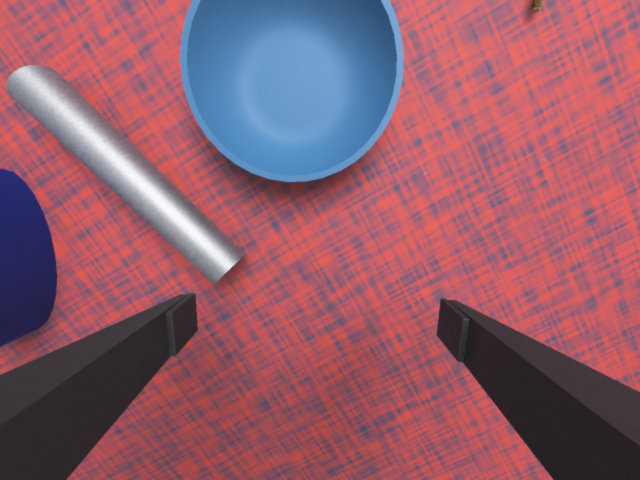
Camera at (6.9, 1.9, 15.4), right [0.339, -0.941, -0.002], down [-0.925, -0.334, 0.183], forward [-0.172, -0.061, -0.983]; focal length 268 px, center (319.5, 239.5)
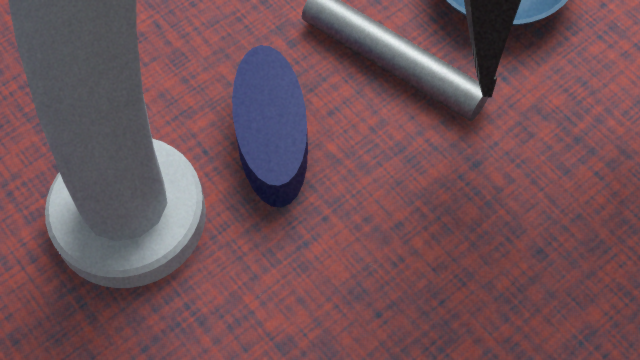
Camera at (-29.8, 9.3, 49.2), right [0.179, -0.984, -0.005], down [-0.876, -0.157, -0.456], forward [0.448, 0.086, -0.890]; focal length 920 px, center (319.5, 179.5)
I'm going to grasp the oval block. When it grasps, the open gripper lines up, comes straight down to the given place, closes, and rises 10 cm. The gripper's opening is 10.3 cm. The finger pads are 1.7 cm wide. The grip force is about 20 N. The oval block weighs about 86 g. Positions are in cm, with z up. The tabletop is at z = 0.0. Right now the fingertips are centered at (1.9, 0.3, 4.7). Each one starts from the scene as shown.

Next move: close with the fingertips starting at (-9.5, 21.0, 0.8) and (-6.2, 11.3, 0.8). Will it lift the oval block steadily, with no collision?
No.

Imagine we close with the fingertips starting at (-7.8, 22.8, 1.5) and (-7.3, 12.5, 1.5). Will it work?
No.

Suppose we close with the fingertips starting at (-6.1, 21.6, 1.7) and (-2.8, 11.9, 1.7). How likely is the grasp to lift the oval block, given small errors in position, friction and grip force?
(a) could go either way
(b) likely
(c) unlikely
b

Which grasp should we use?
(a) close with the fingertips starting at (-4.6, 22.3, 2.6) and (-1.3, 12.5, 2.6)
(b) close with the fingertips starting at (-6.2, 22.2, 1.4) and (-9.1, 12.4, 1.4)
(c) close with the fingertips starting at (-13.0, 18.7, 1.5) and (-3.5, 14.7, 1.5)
(a)

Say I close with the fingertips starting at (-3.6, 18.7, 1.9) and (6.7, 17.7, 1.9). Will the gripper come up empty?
Yes

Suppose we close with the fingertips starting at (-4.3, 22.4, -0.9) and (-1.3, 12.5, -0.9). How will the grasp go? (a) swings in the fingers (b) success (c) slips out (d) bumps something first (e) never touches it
d
